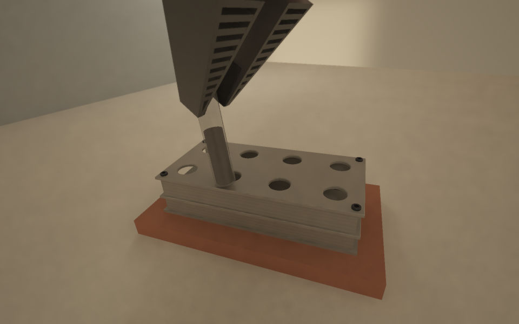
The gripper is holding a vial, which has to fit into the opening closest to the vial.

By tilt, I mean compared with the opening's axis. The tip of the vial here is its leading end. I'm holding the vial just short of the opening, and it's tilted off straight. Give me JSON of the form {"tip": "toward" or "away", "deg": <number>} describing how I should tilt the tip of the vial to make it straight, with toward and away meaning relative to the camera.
{"tip": "away", "deg": 5}

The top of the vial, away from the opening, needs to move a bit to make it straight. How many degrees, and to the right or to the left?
6° to the right

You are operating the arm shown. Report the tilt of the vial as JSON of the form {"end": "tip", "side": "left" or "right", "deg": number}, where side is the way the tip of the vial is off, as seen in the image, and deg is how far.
{"end": "tip", "side": "right", "deg": 6}

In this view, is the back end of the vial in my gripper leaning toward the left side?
Yes

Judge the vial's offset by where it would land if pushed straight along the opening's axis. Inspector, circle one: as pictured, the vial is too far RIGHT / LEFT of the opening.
Left

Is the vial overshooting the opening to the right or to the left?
left

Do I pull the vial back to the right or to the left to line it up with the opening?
right

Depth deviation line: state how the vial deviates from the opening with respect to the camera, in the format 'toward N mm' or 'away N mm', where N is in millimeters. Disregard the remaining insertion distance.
toward 12 mm

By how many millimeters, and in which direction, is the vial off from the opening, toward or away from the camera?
12 mm toward the camera

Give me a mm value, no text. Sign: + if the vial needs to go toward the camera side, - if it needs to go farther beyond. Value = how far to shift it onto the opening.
-12
